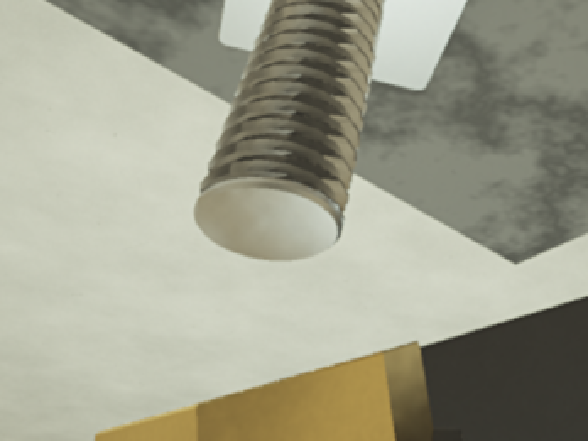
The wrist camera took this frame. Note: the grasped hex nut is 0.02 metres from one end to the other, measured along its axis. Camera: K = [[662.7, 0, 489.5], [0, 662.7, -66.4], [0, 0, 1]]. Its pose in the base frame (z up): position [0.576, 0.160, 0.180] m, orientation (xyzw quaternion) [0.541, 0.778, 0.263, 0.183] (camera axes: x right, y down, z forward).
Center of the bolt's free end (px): [267, 226]
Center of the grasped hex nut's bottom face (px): [273, 381]
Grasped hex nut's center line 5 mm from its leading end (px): [276, 423]
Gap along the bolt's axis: 18.0 mm
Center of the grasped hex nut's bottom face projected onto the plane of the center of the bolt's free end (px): [301, 257]

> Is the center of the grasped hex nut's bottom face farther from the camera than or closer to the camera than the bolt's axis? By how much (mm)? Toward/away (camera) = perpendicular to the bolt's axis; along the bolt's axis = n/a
Farther, 8.1 mm

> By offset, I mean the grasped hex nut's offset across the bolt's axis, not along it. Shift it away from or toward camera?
Toward

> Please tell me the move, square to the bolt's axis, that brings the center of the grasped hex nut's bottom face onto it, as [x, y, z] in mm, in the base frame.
[-7.8, -6.8, 0.0]

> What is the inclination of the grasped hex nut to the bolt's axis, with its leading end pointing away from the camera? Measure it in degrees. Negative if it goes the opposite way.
-18

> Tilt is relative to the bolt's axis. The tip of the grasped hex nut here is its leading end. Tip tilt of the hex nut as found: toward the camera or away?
As found, the tip is tilted 18° toward the camera.

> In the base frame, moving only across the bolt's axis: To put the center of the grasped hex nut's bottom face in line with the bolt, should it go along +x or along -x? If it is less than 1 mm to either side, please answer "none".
-x

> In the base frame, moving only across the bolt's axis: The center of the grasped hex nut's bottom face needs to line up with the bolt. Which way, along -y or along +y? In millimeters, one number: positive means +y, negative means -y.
-6.8

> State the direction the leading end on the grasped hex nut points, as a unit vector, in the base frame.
[-0.27, -0.35, -0.90]

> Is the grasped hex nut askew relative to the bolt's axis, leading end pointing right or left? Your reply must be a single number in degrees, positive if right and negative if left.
-20

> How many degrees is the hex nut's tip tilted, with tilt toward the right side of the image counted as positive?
-20°

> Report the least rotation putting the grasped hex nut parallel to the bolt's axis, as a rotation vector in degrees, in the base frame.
[21, -16, 0]
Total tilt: 26°
